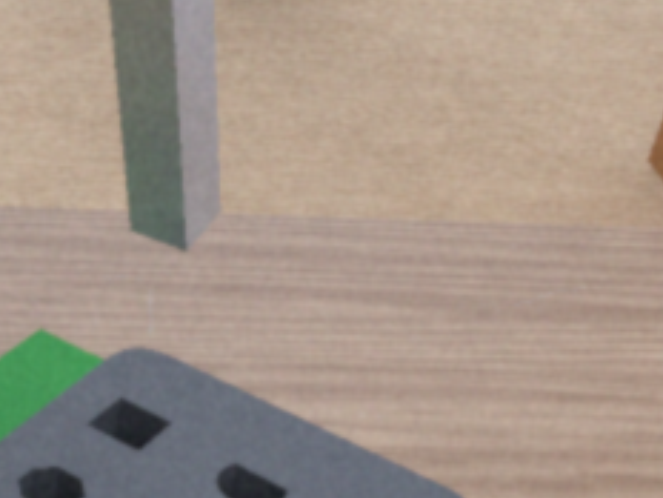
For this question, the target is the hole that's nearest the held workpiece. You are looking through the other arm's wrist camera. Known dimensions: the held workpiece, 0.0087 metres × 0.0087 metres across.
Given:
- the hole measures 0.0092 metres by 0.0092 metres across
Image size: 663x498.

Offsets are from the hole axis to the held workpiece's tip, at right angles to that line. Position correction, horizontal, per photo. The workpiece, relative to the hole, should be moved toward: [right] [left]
Left

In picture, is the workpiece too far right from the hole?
Yes

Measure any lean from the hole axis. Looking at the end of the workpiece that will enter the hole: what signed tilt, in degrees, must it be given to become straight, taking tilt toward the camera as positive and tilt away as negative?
14°

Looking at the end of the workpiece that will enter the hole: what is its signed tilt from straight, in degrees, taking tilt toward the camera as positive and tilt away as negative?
-14°

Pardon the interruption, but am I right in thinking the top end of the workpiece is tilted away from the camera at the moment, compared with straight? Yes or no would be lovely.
No

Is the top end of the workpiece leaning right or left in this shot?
Left.
